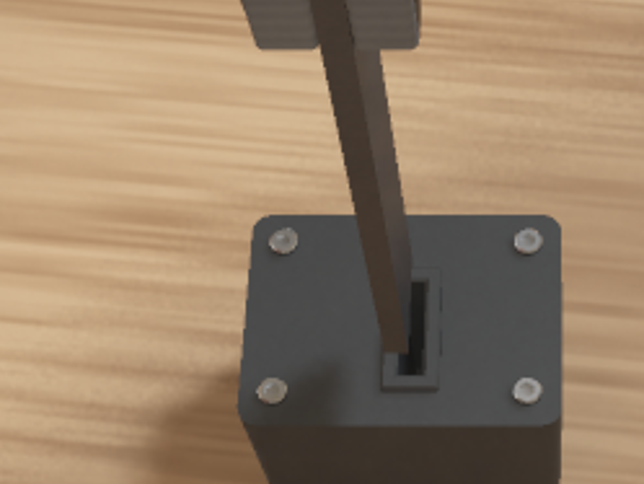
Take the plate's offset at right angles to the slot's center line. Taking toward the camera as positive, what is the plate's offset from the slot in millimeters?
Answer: 5.2 mm
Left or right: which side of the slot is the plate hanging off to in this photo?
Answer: left
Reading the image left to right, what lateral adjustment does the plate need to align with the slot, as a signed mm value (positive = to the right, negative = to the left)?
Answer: +1.4 mm
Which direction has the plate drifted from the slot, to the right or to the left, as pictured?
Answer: It has drifted to the left.
